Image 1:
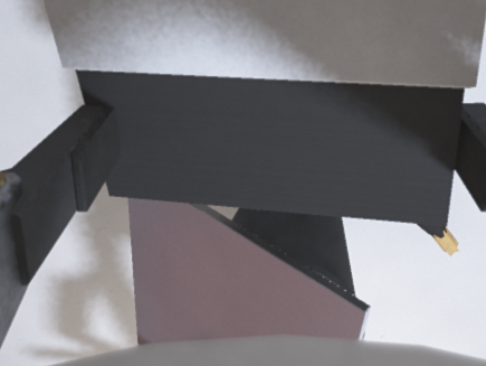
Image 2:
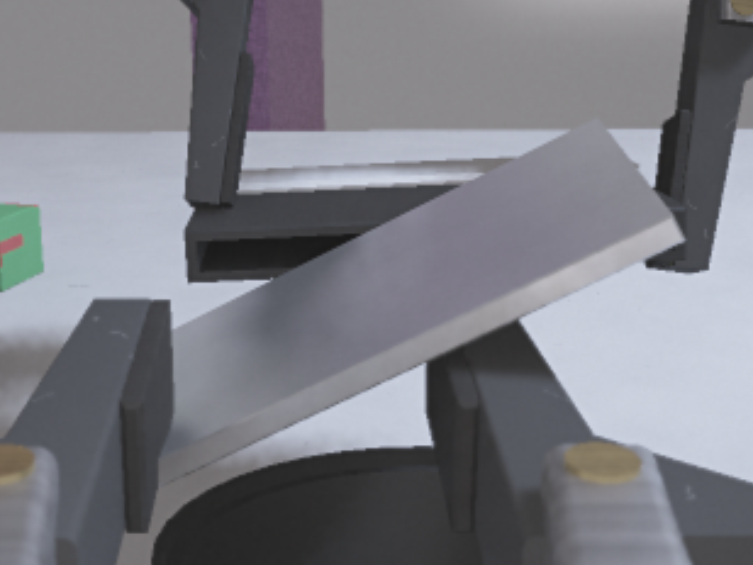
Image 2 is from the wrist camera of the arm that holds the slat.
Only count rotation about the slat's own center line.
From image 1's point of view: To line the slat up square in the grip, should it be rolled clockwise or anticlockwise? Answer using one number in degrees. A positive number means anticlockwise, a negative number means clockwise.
27.9
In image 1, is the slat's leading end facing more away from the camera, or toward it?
Toward
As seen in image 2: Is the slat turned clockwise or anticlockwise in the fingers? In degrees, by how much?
27.9 degrees anticlockwise
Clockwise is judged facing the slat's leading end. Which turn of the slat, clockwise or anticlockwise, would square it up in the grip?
Anticlockwise
